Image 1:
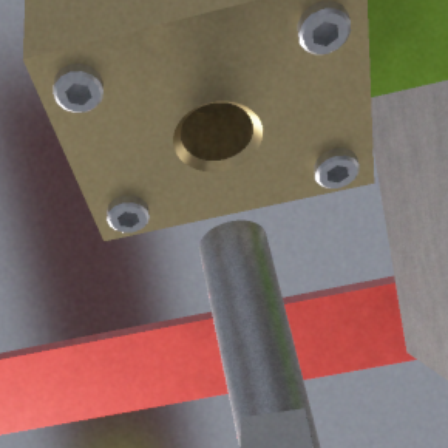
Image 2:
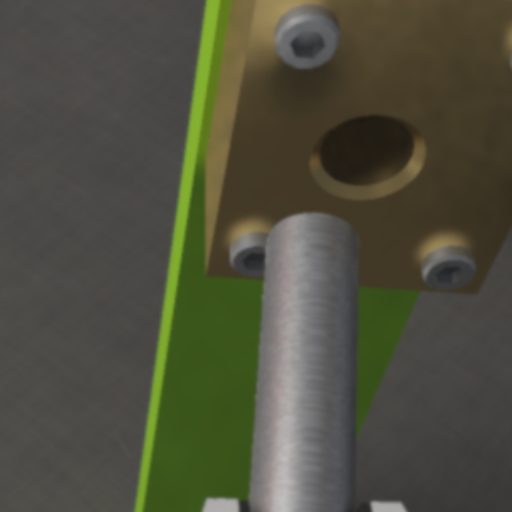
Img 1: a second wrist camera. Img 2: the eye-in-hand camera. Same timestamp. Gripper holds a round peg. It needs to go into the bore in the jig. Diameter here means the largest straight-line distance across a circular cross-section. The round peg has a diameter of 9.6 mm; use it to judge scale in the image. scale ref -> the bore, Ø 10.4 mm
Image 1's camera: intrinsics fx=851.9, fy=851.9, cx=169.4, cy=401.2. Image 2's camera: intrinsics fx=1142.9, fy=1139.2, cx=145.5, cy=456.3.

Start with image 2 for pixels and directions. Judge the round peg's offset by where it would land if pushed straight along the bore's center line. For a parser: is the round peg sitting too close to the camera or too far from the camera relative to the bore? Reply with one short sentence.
It is too close to the camera.
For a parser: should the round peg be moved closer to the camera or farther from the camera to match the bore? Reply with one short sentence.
It should be moved farther from the camera.
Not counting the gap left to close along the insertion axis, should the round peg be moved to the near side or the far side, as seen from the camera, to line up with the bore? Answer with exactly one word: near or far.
far
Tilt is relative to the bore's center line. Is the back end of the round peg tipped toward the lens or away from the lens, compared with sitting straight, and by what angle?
Away from the lens, 2°
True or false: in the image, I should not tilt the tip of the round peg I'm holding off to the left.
False
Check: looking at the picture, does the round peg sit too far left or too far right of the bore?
Too far left
